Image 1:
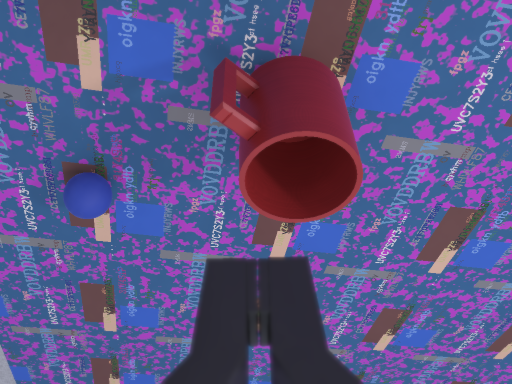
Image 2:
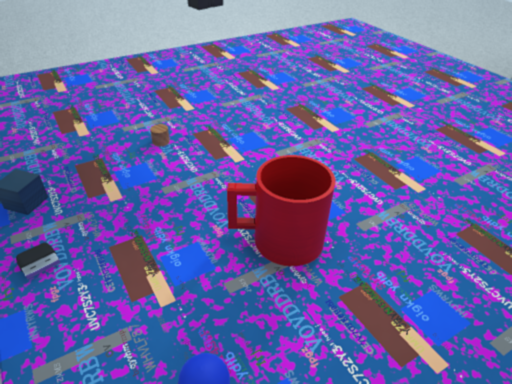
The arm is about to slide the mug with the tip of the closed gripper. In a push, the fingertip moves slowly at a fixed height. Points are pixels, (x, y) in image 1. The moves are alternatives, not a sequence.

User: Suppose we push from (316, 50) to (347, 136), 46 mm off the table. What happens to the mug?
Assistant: It slides, and turns clockwise by about 35° (seen from above).

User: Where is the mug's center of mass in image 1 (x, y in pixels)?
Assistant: (288, 127)

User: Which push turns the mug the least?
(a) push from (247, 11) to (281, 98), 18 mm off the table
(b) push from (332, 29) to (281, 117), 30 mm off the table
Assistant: (a)
